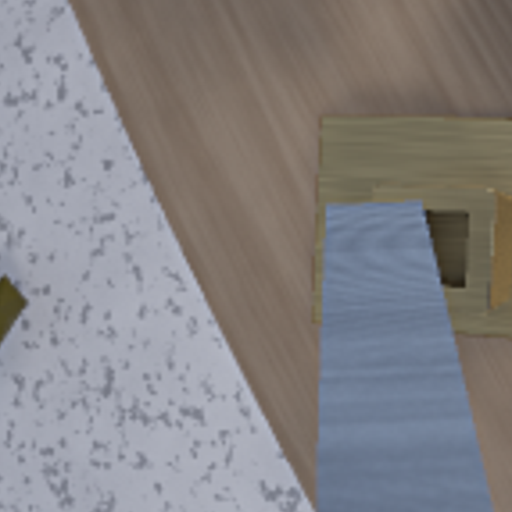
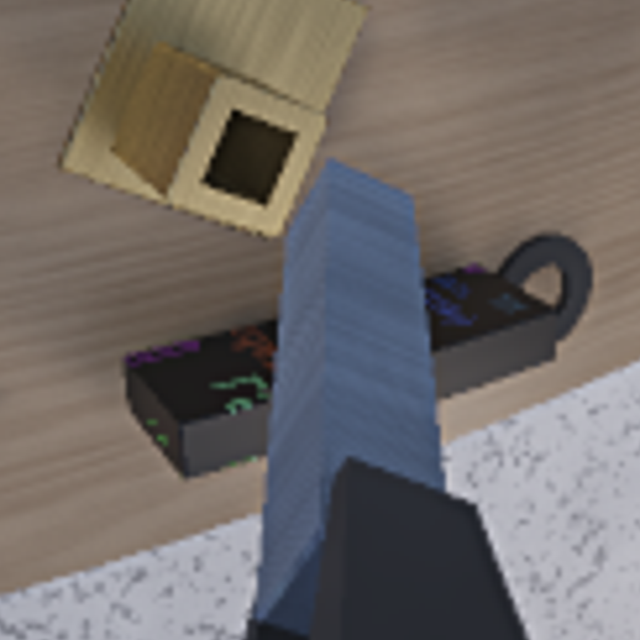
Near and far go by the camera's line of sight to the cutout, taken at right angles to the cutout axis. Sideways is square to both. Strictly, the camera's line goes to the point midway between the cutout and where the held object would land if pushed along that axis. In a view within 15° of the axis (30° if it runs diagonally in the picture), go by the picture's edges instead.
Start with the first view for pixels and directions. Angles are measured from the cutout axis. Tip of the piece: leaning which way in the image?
Left

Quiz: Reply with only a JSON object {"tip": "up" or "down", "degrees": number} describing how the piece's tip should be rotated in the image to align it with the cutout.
{"tip": "down", "degrees": 24}

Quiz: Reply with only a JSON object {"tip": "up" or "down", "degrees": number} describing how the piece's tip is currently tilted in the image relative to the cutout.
{"tip": "up", "degrees": 24}

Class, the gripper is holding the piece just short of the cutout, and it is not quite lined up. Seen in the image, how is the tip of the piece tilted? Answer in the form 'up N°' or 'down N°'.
up 24°

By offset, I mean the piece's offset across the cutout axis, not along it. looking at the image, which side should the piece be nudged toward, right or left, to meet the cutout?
right

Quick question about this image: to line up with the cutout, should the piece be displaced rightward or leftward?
It should be displaced rightward.

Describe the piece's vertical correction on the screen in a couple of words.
Move it down
